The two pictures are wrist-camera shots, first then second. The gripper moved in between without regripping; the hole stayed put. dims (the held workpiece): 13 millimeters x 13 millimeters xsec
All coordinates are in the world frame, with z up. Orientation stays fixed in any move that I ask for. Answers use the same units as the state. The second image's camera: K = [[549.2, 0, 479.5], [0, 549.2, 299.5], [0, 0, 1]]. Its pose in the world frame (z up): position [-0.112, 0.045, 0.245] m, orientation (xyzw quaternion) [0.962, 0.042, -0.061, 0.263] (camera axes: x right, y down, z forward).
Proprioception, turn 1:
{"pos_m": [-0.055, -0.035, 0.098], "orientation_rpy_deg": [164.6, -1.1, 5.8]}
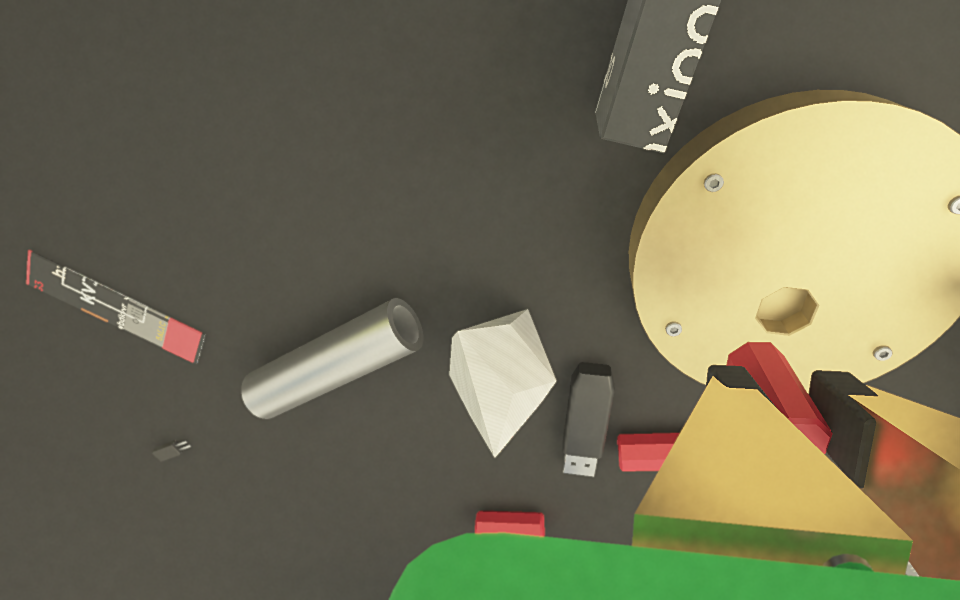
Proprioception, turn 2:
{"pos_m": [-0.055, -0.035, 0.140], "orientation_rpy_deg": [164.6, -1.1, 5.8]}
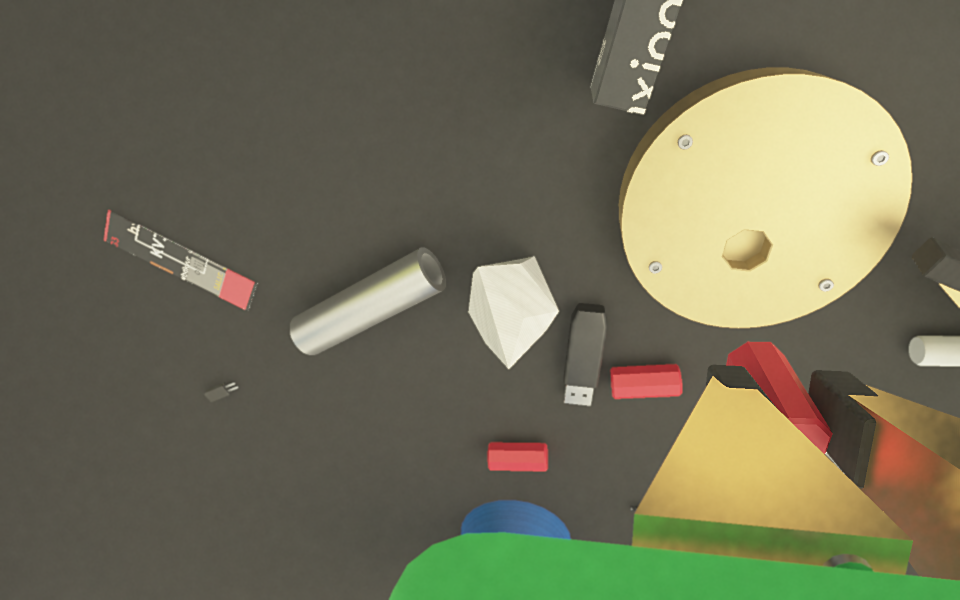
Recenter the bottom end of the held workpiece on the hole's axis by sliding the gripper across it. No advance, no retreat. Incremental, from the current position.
[0.017, 0.000, 0.000]
